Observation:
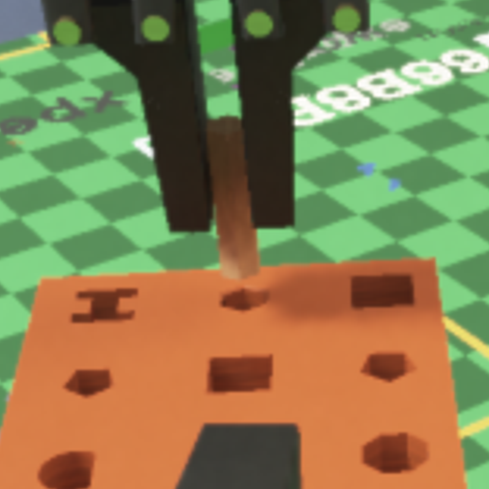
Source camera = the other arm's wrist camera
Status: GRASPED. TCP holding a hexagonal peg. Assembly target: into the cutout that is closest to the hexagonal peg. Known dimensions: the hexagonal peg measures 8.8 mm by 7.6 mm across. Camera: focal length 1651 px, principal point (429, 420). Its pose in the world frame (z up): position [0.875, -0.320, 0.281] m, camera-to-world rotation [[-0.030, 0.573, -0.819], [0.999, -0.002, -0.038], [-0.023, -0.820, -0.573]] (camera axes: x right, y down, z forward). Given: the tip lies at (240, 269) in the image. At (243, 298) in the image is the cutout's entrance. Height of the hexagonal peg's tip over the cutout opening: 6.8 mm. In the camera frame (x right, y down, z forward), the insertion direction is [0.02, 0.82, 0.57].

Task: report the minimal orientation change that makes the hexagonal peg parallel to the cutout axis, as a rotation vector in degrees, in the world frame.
[0, 0, 0]
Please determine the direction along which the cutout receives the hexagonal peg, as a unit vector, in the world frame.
[0.00, 0.00, -1.00]
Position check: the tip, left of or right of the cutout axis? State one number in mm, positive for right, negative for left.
0.0
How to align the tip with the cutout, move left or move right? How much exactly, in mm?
0.0 mm
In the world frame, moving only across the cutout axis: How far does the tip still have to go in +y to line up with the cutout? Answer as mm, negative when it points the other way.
0.0
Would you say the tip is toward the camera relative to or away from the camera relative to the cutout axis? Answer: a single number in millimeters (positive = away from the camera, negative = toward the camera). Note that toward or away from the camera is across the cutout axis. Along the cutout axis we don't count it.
-0.4
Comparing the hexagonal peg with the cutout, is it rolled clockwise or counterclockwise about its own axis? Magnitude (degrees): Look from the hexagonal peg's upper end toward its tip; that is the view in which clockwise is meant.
Unclear from this view: somewhere between 24.0° clockwise and 9.0° counterclockwise. I'd look again from closer, or from another side.
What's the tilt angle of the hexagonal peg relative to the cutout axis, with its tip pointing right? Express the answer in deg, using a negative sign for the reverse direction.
-0.2
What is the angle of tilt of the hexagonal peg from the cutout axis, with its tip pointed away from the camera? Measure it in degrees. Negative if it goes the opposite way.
0.0
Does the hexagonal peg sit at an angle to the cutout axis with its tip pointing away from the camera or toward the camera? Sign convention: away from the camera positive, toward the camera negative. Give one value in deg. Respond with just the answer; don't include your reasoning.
0.0
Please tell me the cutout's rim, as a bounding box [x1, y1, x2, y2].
[222, 286, 265, 309]
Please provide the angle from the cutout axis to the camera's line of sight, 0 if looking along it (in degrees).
59.7°
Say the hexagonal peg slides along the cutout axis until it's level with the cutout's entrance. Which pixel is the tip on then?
(243, 298)
